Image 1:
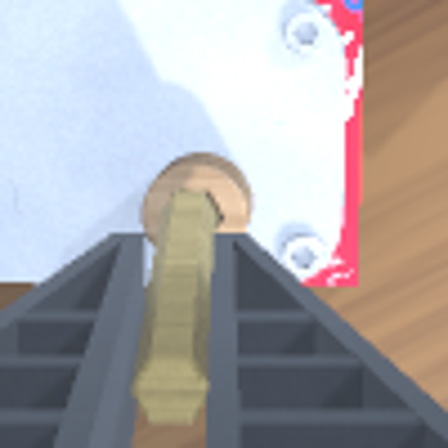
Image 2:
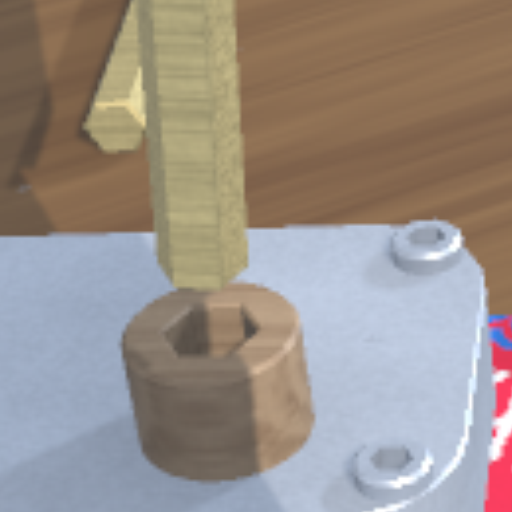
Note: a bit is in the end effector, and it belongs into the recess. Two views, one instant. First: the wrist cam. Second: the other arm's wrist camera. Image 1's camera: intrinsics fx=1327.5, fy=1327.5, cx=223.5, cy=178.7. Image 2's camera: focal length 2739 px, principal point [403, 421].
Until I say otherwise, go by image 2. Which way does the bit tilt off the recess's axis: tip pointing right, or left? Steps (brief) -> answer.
Tip at [203, 268]
20 mm back along its center line: [188, 55]
If it were straight, that would be at [164, 46]
The difference has a component of 21.6 px right
At about 13.43 px/mm, that's 21.6 / 13.43 = 1.6 mm
Its tail end leans asin(1.6 / 20) = 5° that way, so its tip points left
=> left
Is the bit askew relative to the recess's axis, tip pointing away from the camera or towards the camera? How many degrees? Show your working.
Tip at [203, 268]
20 mm back along its center line: [188, 55]
If it were straight, that would be at [164, 46]
The difference has a component of 10.8 px towards the camera
At about 6.48 px/mm, that's 10.8 / 6.48 = 1.7 mm
Its tail end leans asin(1.7 / 20) = 5° that way, so its tip points away from the camera
=> away, 5°
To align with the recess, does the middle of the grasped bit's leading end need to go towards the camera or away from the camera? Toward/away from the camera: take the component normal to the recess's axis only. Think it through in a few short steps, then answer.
Image 2: tip at [203, 268], recess at [209, 329]
Image 1: tip at [188, 212], recess at [193, 216]
Let g be the gap along the axis, d the offset away from image 2's camera, and s the offset to the right in image 2
s ≈ 0.3 mm
In image 2 it looks 4.9 mm out along the axis: 0.83 g + 0.56 d = 4.9
In image 1 it looks -0.1 mm out along the axis: 0.24 g - 0.7 d - 0.68 s = -0.1
Solving: g = 4.9 mm, d = 1.5 mm
=> towards
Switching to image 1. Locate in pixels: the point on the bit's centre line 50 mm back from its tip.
[175, 349]
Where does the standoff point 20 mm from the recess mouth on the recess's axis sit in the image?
[173, 249]
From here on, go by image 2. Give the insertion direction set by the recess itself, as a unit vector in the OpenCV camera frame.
[0.10, 0.79, 0.60]
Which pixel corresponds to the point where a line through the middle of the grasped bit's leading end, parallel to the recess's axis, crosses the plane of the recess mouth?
[211, 318]
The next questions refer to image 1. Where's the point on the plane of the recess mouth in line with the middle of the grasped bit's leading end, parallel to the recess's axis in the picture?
[193, 204]
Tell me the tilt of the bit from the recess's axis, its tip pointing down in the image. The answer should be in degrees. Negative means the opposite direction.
-4
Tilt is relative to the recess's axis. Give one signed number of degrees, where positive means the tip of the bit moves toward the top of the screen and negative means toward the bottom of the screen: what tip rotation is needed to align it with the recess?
-4
